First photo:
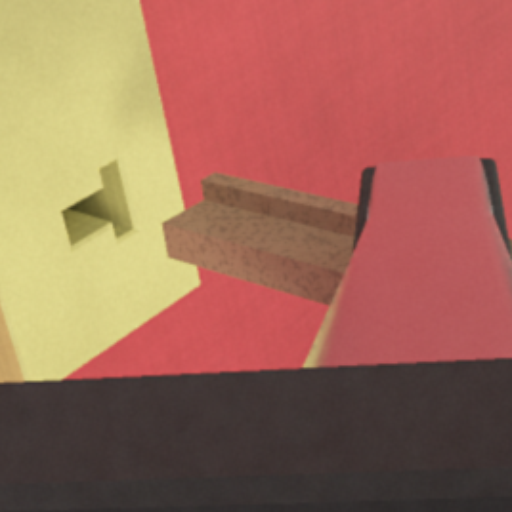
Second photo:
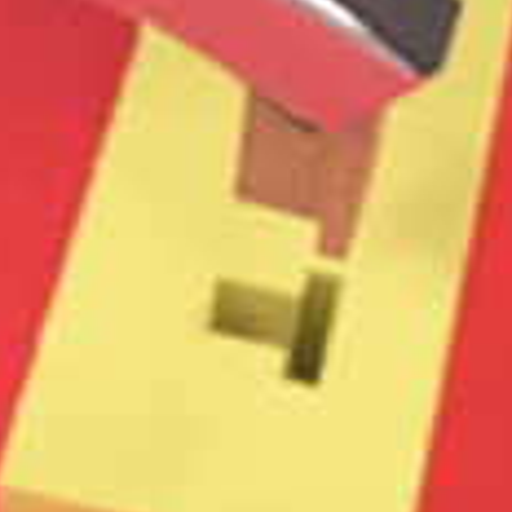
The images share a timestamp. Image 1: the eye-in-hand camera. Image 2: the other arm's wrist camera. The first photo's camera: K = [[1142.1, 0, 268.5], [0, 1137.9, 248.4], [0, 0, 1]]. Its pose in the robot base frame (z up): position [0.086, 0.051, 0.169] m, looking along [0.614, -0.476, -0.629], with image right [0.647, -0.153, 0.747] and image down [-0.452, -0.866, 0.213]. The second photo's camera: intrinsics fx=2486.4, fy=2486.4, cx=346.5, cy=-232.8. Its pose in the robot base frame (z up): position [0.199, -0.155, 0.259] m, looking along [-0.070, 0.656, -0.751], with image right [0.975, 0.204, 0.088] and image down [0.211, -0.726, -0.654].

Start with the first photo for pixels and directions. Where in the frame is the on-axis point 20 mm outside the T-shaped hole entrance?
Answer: (183, 237)

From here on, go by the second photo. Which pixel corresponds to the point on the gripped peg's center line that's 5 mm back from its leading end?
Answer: (305, 167)

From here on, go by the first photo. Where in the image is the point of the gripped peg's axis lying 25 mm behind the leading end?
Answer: (318, 257)

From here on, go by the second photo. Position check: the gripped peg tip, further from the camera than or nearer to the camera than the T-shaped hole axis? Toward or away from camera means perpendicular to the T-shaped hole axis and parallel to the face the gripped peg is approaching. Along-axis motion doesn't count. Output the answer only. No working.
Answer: Further

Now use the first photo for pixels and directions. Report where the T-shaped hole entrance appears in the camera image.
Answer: (98, 212)

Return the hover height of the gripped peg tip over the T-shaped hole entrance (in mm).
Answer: 20.8 mm

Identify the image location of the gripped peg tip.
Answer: (190, 223)

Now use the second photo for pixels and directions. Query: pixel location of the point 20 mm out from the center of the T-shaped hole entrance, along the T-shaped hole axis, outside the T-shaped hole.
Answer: (283, 213)

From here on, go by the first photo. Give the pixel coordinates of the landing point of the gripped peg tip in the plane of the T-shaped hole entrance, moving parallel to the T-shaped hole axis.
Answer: (101, 198)

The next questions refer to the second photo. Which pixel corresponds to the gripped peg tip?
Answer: (301, 195)

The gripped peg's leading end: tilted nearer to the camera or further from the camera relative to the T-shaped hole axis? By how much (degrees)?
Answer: 0°

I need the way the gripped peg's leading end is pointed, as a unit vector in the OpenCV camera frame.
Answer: [-0.10, 0.65, 0.75]

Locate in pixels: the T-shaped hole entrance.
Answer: (270, 313)

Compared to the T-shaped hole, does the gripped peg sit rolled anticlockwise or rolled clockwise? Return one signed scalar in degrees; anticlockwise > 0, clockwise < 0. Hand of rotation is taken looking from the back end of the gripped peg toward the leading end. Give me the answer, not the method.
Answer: -3

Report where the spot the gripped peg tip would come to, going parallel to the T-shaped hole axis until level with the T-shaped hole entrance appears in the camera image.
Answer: (286, 300)
